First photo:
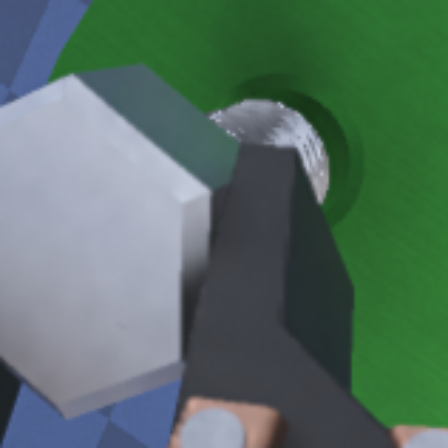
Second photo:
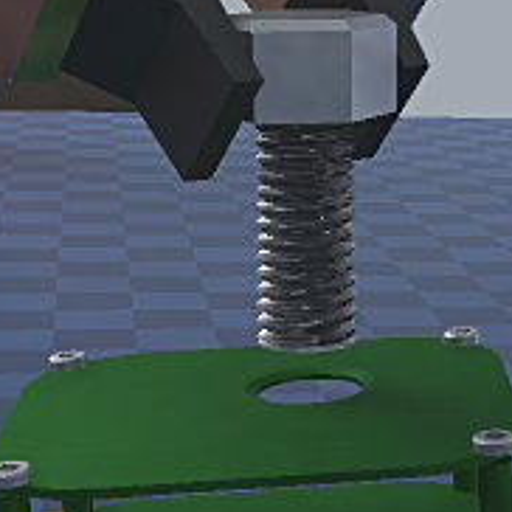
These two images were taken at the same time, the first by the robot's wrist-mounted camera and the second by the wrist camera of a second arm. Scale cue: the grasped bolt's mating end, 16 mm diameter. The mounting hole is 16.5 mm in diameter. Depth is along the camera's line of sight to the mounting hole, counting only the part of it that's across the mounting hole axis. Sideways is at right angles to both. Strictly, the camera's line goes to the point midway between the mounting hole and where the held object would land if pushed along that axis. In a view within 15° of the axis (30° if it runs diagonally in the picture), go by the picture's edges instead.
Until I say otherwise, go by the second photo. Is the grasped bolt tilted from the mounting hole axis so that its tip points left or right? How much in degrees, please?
Left, 2.0 degrees

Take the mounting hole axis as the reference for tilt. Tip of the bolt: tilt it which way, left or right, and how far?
2.0° to the right

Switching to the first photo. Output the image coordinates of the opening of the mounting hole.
[283, 157]

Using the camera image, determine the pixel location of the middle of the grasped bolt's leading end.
[267, 166]

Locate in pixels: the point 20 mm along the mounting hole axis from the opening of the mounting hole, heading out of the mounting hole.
[229, 186]

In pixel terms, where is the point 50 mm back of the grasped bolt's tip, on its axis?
[65, 252]

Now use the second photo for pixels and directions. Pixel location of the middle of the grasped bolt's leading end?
[307, 343]

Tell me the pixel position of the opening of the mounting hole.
[310, 384]

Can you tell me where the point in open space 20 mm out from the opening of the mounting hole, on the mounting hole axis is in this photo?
[303, 259]

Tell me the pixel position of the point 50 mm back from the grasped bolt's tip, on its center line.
[302, 25]

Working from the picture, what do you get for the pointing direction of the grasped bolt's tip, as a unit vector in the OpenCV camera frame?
[0.01, 1.00, 0.10]

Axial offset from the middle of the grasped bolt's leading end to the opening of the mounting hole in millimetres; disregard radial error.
6.6 mm

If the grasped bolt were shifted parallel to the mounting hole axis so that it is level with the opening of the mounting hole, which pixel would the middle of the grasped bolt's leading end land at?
[309, 384]

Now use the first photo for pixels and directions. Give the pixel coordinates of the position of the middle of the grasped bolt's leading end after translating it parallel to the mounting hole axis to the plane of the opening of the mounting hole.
[283, 157]
